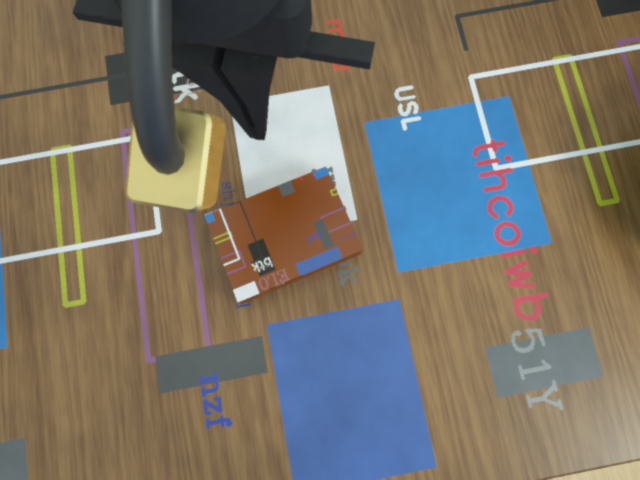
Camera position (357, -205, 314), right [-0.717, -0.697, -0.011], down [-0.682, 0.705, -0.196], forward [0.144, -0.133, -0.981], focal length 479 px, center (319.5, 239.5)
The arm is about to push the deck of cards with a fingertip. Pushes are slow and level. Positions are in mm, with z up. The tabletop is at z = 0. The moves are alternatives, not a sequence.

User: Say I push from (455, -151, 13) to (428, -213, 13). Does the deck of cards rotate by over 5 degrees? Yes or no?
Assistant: No

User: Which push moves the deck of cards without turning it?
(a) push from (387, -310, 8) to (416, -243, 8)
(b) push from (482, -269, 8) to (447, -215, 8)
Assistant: (a)

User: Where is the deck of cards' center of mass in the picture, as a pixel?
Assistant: (284, 234)

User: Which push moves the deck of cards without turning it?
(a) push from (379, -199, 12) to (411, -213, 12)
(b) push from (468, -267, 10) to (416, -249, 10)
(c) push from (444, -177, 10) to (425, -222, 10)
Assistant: (c)
